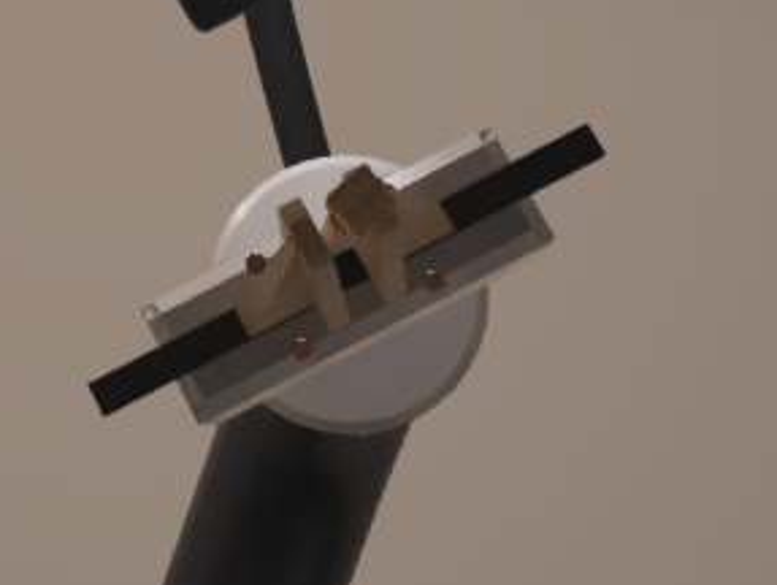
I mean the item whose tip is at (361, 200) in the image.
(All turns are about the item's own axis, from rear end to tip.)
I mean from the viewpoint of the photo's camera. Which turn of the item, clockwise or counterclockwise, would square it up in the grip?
Clockwise
